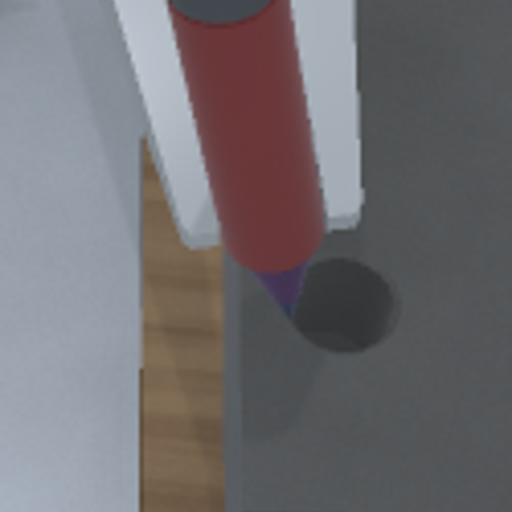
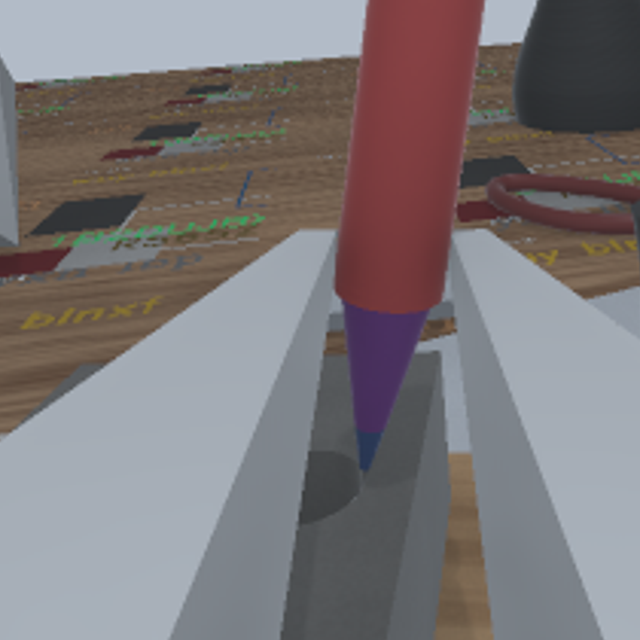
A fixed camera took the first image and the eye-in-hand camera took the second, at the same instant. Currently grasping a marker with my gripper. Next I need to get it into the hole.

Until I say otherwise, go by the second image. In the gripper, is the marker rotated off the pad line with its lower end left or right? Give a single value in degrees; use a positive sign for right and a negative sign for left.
-6
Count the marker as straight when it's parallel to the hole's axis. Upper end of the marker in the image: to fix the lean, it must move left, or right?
left
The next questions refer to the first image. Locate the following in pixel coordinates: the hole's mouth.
(342, 302)
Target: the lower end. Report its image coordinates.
(289, 312)
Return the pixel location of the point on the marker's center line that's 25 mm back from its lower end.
(271, 223)
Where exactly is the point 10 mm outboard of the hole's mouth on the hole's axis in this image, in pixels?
(351, 267)
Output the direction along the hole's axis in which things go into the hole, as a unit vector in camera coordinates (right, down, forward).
[-0.05, 0.47, 0.88]
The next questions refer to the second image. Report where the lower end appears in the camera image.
(364, 467)
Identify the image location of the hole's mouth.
(302, 481)
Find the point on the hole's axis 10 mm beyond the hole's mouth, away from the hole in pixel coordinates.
(295, 406)
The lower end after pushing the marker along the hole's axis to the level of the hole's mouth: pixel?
(365, 468)
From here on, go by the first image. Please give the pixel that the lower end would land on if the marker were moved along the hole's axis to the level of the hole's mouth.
(289, 313)
